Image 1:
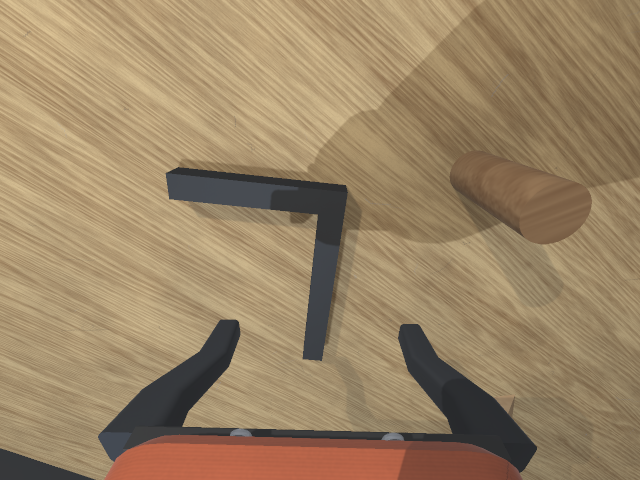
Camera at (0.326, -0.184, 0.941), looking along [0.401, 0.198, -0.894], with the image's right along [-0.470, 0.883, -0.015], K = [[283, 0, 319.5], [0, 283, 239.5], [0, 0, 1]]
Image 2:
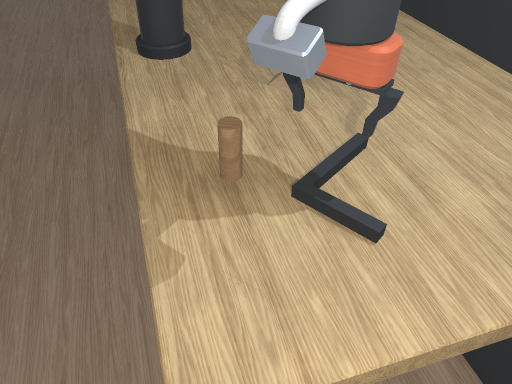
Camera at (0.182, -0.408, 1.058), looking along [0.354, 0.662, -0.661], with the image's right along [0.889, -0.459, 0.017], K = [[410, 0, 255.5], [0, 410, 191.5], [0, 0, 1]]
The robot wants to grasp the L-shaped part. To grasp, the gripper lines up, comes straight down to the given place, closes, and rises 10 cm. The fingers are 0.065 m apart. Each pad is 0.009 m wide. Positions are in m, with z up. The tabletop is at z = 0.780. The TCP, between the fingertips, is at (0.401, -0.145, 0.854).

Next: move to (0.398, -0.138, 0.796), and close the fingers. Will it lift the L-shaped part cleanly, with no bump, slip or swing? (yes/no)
no

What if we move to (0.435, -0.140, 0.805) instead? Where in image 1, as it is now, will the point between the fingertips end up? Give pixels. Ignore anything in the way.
(302, 310)

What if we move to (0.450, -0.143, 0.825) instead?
(283, 351)

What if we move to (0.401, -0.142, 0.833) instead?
(326, 300)

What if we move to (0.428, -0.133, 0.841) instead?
(315, 355)

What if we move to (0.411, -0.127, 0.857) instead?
(346, 367)

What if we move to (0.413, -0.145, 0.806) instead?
(311, 282)

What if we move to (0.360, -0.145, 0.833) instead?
(366, 228)
